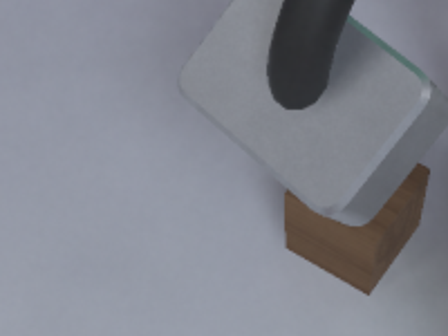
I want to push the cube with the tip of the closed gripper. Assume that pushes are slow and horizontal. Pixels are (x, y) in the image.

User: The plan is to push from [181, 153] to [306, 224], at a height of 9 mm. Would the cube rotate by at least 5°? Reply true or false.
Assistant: true
